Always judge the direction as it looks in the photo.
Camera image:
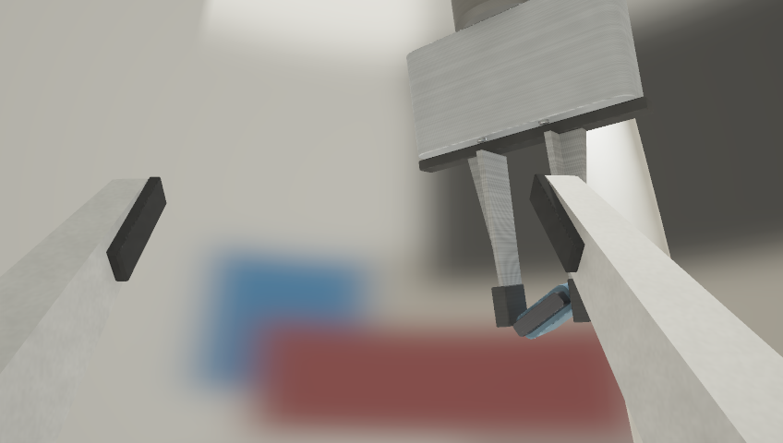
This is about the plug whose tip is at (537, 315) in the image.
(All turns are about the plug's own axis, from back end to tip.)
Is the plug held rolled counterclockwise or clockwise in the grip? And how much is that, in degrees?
30 degrees counterclockwise
